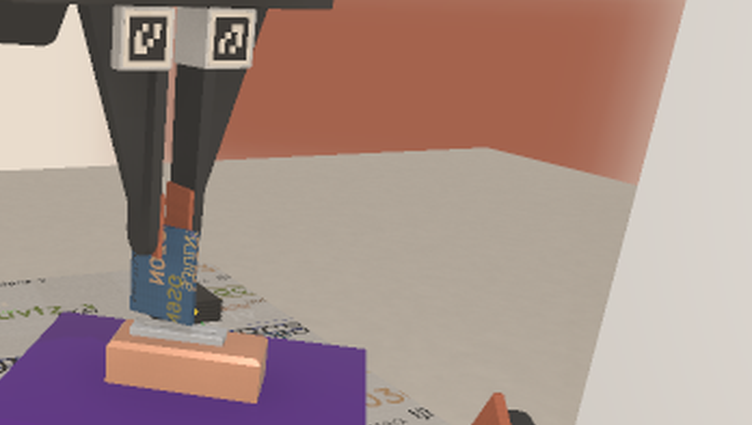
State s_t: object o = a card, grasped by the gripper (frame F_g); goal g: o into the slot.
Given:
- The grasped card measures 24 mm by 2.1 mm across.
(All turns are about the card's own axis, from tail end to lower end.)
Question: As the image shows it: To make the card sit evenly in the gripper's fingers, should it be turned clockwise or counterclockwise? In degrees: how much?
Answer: 28° clockwise
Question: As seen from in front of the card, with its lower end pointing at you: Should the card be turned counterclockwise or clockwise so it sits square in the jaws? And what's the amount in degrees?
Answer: 28° counterclockwise
